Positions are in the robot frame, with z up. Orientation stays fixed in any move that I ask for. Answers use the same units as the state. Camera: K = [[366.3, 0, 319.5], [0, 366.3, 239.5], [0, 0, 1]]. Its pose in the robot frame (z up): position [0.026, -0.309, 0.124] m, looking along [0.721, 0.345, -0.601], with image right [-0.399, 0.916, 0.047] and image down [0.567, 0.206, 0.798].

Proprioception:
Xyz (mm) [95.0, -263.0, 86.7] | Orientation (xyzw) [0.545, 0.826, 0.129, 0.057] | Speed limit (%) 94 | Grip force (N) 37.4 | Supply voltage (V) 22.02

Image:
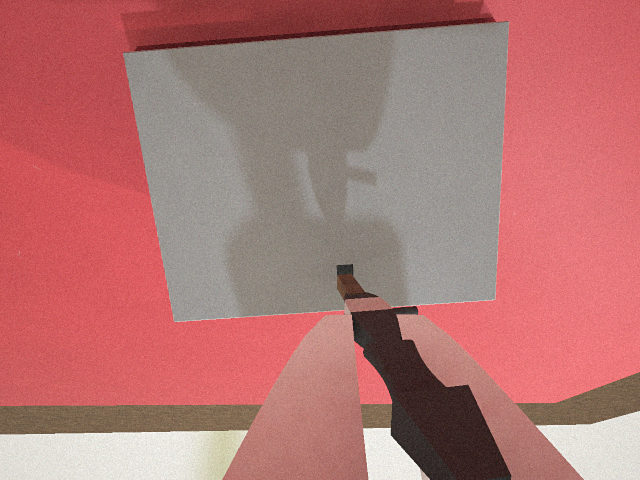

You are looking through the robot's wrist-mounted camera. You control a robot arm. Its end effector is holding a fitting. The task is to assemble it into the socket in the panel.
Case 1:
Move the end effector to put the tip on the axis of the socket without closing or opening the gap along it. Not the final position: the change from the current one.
[-1.2, 0.1, -0.8]
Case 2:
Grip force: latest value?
37.4 N
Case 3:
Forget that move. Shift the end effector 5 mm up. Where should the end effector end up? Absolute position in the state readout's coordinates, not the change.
[95.0, -263.0, 91.7]
